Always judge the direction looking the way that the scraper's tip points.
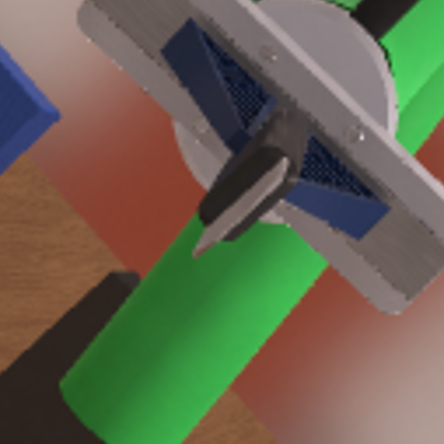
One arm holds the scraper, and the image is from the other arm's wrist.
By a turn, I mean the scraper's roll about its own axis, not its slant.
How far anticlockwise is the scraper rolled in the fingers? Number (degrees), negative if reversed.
4
